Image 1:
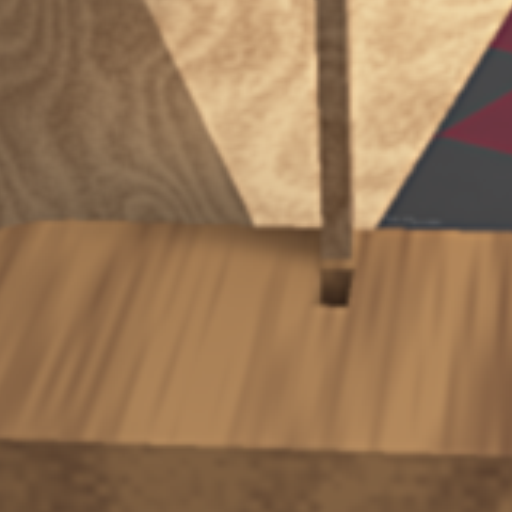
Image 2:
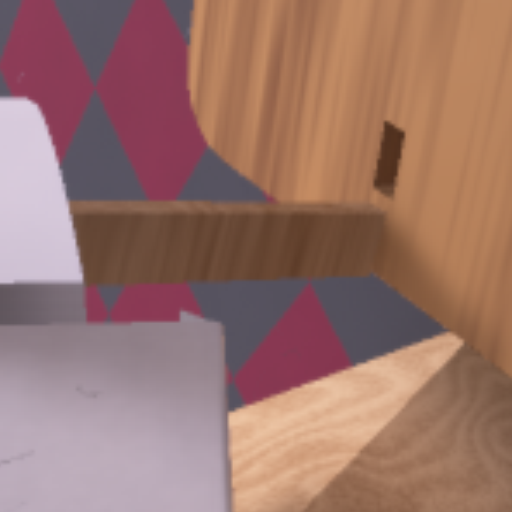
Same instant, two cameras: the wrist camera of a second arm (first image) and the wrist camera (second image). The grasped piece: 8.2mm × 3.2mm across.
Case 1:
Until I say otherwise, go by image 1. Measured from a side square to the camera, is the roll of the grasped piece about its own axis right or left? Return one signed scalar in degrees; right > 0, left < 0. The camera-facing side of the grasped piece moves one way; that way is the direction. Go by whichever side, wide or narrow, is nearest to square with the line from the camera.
-3.3

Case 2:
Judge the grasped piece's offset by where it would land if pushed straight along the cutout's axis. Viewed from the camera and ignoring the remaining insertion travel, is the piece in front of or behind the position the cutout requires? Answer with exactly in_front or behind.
behind

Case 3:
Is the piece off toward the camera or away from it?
away

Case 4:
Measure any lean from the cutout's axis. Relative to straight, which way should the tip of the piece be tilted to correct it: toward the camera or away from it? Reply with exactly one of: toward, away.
toward
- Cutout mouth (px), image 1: (333, 287)
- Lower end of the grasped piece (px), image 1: (338, 238)
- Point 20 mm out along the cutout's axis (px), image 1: (331, 111)
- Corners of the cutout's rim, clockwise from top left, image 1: (319, 268), (354, 269), (347, 307), (311, 305)
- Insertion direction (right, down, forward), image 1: [0.00, 0.94, 0.33]
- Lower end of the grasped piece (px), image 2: (371, 239)
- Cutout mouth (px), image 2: (388, 160)
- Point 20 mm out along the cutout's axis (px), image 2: (246, 185)
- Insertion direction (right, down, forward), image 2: [0.84, -0.18, 0.51]
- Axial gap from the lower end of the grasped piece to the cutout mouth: 0.8 mm
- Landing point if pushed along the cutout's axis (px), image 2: (376, 238)
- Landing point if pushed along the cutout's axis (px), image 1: (338, 245)

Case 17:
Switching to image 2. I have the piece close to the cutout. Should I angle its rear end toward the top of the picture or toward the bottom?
Bottom
